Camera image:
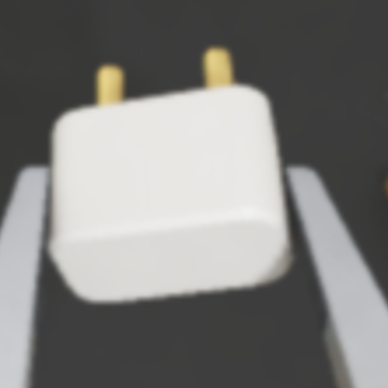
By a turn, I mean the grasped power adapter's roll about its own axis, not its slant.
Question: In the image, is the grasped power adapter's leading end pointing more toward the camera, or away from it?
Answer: away

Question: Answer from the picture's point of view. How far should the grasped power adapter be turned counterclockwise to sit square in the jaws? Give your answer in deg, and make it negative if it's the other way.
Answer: -14

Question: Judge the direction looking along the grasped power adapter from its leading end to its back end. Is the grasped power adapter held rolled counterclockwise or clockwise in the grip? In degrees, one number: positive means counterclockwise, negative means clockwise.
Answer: -14
